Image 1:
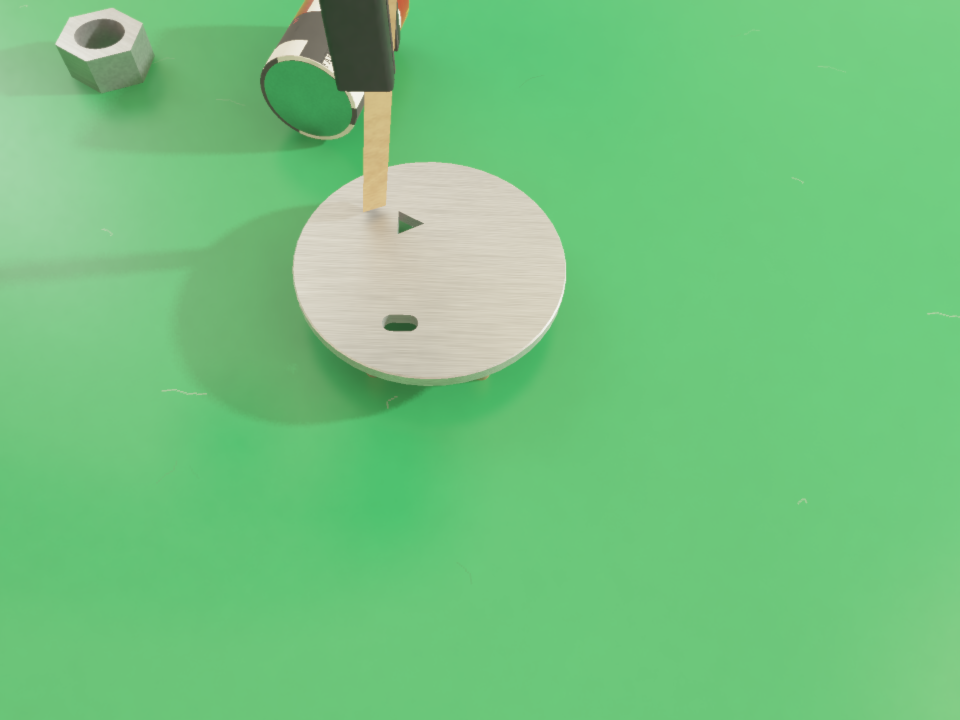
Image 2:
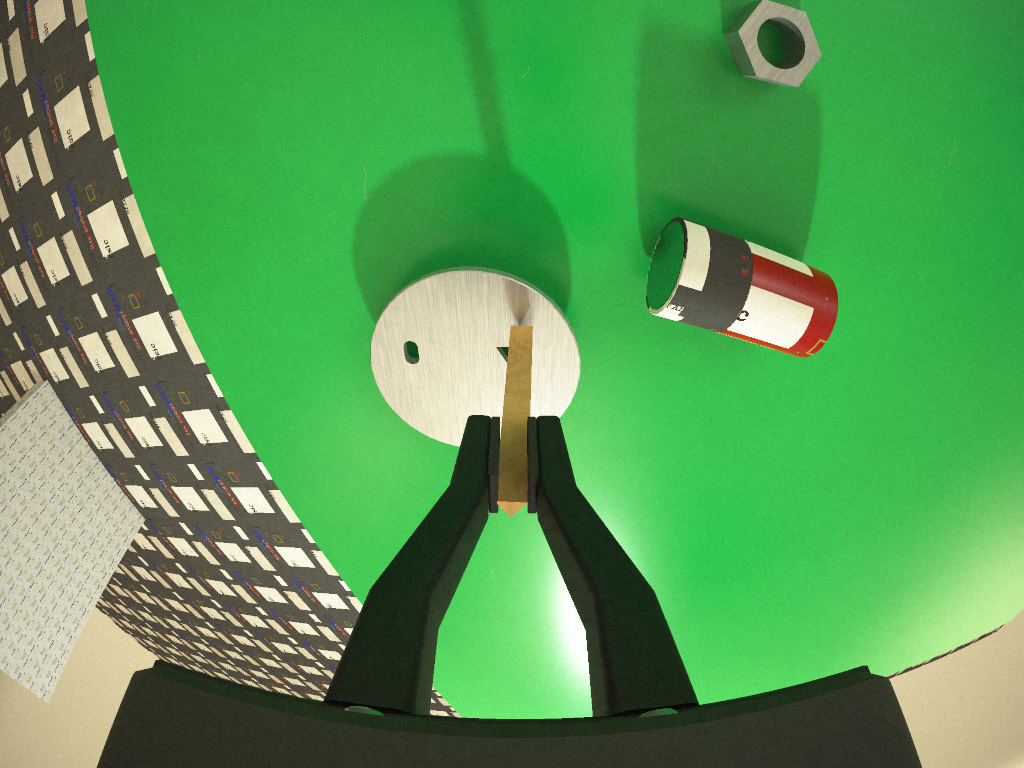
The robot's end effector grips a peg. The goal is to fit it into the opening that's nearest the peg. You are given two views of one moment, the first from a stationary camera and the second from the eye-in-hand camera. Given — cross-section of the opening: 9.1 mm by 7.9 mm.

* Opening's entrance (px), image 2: [508, 353]
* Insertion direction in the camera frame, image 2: [0.06, -0.58, 0.81]
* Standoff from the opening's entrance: 2 mm
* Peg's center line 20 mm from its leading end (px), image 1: [372, 152]
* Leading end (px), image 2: [521, 331]
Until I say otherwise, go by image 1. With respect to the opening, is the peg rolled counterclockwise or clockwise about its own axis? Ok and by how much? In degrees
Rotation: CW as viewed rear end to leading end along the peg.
1° clockwise
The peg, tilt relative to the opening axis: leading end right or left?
Left
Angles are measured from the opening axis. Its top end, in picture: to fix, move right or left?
left
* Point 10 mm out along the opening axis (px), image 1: [405, 199]
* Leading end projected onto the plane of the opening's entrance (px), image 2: [521, 327]
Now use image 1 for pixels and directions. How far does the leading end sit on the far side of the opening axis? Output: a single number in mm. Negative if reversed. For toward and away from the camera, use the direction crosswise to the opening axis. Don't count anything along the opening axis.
6
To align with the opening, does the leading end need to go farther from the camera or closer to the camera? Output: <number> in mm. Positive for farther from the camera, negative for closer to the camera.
-6
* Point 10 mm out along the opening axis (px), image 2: [507, 369]
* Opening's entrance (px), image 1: [406, 222]
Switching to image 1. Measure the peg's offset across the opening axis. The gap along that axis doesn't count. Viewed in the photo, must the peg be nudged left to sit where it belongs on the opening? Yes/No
No
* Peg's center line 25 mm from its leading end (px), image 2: [518, 379]
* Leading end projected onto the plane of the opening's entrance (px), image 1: [372, 209]
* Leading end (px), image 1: [371, 203]
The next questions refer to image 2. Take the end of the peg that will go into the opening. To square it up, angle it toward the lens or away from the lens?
Away from the lens
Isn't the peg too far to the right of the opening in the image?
Yes
